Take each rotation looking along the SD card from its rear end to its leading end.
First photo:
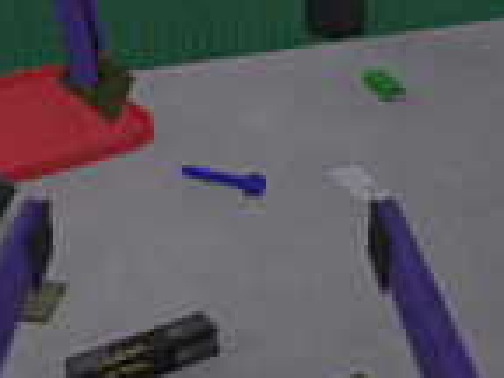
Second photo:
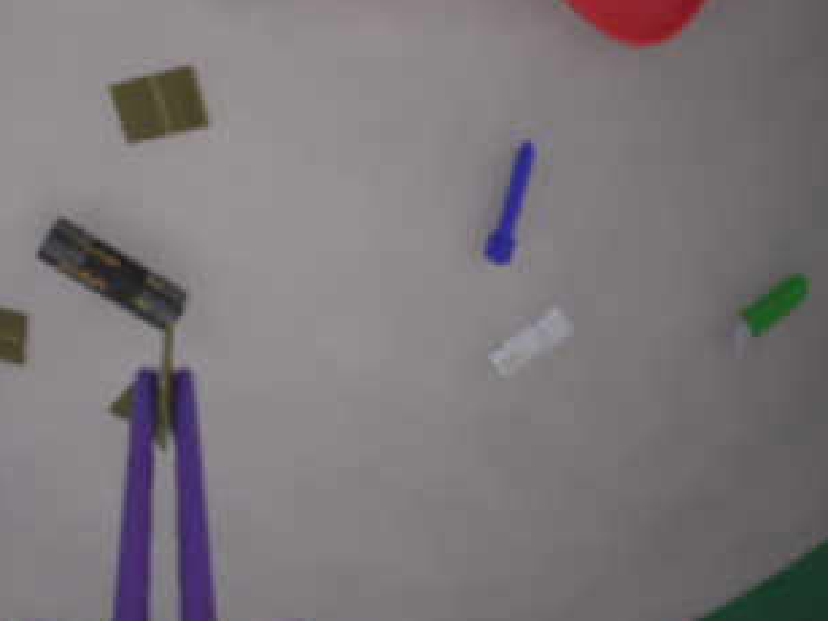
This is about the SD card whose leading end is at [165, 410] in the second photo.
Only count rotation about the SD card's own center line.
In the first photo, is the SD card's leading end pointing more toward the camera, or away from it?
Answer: Toward

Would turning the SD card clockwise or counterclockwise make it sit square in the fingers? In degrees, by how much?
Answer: Counterclockwise, 4 degrees

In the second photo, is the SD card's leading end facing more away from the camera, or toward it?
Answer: Away
